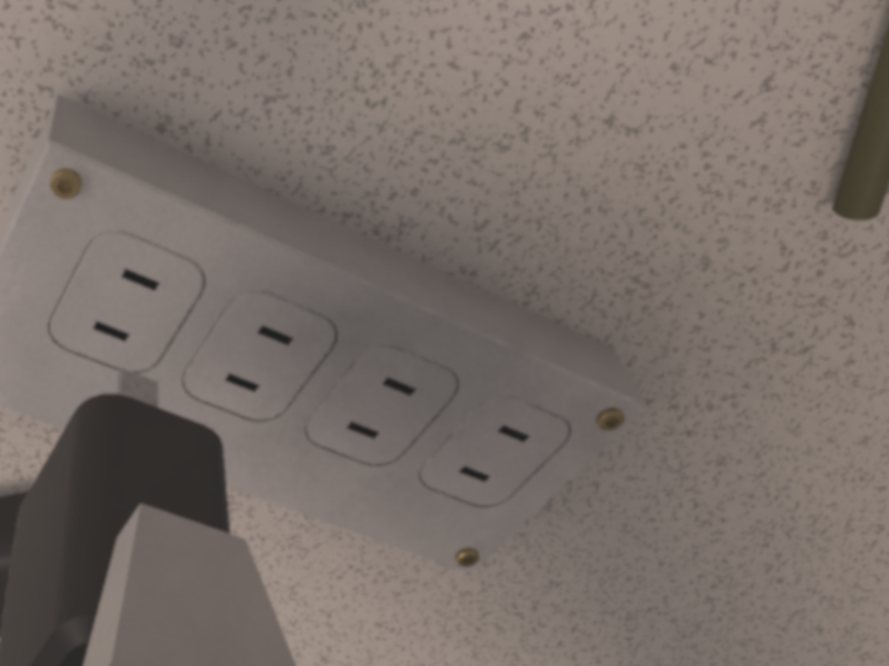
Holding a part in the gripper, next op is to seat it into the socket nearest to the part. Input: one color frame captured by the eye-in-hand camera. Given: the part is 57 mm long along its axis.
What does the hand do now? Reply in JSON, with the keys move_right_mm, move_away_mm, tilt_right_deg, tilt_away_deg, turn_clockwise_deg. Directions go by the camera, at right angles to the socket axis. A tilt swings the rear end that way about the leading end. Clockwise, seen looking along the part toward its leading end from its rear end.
{"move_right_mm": 0.0, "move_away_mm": 0.0, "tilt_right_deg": 0, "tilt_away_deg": 0, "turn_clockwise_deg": 0}
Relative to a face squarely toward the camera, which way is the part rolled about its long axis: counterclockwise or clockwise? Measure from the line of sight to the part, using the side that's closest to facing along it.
clockwise
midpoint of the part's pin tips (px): (121, 404)
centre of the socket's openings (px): (125, 306)
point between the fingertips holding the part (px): (113, 625)
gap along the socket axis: 28 mm
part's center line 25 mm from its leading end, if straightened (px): (116, 519)
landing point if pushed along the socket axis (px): (125, 306)
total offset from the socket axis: 0 mm
